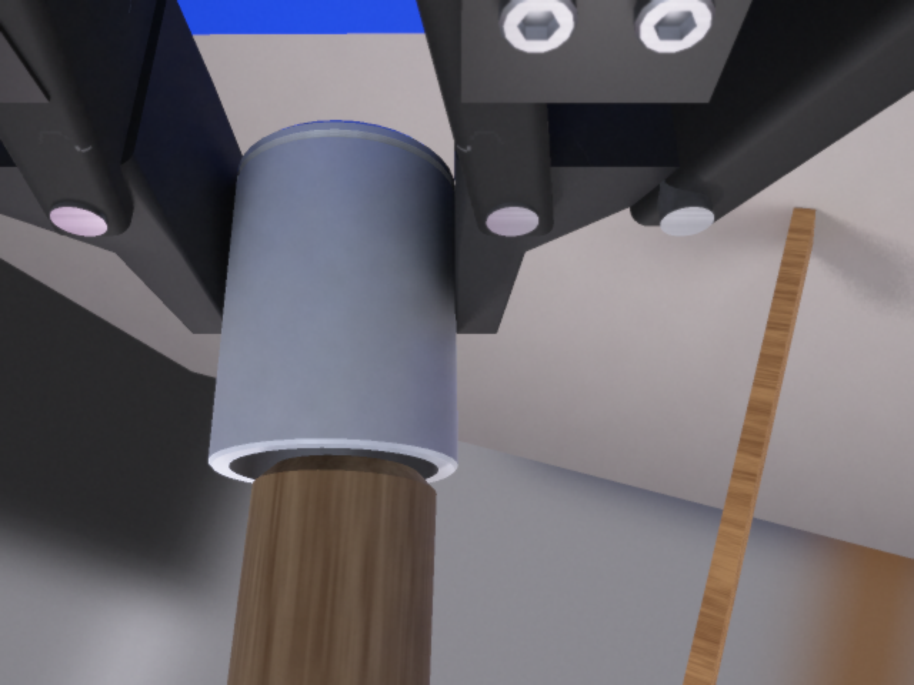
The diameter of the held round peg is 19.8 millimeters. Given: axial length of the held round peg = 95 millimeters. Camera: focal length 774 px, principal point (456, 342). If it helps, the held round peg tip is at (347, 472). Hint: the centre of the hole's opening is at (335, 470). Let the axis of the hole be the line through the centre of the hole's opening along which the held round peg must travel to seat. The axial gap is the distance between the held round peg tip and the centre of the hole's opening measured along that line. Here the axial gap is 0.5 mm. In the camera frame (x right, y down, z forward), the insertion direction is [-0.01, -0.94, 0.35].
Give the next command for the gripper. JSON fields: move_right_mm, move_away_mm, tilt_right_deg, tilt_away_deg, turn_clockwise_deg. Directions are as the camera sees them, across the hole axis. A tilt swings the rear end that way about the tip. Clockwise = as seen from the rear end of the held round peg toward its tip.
{"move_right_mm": -1.3, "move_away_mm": 1.7, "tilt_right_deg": 2, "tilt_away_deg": 2, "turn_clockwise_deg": 0}
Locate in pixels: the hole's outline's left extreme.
(229, 468)
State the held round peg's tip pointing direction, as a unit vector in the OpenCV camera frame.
[0.03, -0.92, 0.38]
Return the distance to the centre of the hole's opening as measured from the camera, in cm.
8.9 cm
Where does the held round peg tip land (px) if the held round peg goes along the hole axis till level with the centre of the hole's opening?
(347, 467)
